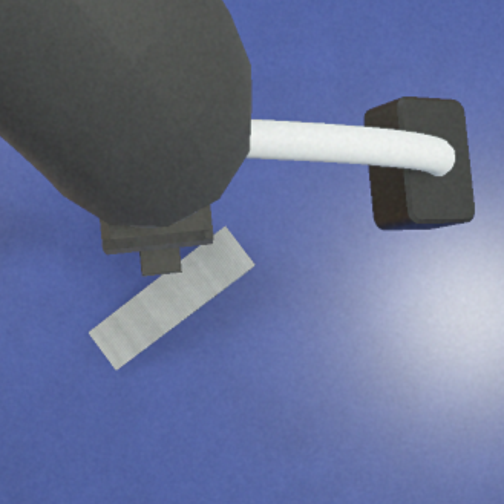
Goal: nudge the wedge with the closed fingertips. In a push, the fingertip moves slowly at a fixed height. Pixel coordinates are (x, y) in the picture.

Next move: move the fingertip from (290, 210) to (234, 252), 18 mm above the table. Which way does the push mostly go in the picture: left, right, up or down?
left

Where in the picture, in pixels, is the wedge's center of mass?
(189, 285)

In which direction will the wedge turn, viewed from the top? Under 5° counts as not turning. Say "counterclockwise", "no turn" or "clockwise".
no turn
